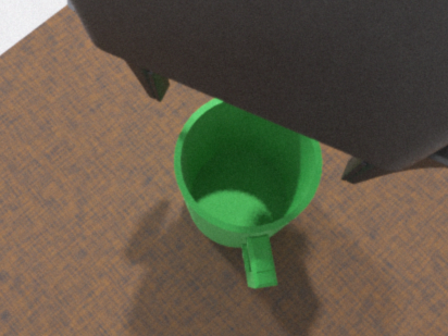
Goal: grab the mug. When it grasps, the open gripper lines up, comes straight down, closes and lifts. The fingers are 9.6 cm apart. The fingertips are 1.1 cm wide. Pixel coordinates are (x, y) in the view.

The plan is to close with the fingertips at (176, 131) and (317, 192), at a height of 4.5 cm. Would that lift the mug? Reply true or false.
true
